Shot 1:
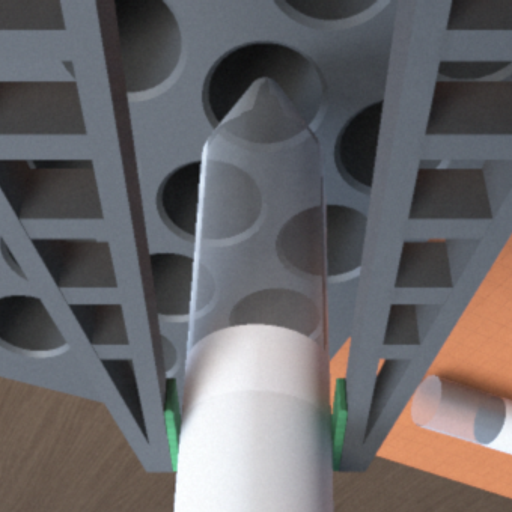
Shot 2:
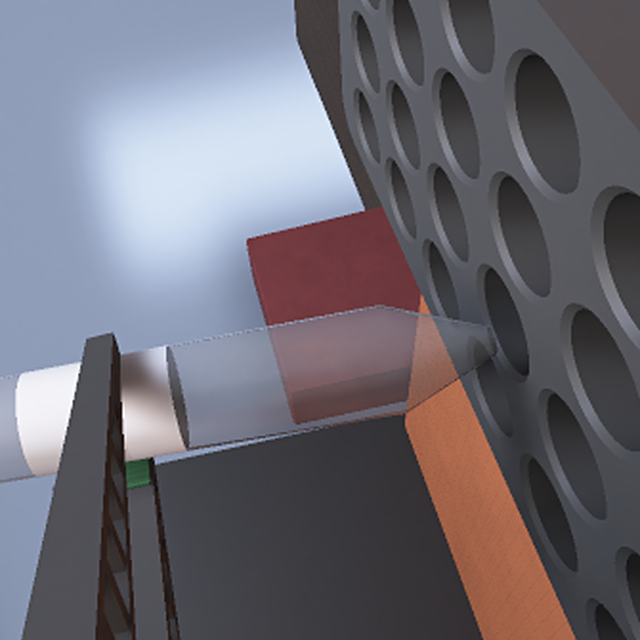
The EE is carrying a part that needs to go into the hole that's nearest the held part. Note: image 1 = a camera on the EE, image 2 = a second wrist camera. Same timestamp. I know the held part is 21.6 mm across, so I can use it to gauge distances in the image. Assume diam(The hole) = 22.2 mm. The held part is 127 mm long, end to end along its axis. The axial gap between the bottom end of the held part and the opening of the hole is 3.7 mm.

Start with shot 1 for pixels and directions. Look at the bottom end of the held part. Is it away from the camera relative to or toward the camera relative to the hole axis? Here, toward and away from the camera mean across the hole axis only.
Toward
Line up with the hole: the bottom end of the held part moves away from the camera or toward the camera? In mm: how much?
5 mm away
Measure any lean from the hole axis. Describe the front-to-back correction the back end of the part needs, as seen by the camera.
Leaning toward the camera
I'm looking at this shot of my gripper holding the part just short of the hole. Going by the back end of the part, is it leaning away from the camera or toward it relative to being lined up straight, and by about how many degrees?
Away from the camera, 3°
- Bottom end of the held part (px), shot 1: (265, 90)
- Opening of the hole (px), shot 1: (264, 99)
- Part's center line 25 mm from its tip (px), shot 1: (262, 186)
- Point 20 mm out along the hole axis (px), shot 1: (263, 168)
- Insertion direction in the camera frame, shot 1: [0.02, -0.84, 0.54]
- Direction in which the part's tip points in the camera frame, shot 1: [0.02, -0.87, 0.49]
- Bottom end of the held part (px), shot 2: (492, 340)
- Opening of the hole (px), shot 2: (501, 322)
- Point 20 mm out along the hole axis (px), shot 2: (402, 344)
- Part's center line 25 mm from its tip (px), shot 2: (364, 363)
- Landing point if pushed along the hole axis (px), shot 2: (511, 335)
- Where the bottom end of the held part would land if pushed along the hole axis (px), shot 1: (265, 78)
